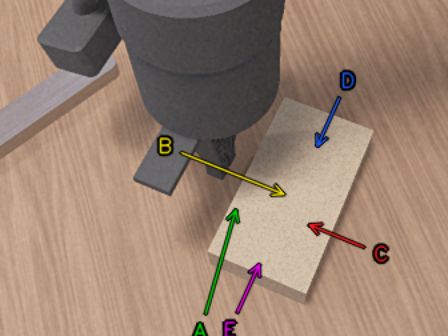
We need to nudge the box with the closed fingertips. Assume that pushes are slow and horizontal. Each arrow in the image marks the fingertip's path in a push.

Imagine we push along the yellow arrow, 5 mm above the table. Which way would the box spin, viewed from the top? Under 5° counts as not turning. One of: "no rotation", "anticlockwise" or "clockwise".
no rotation
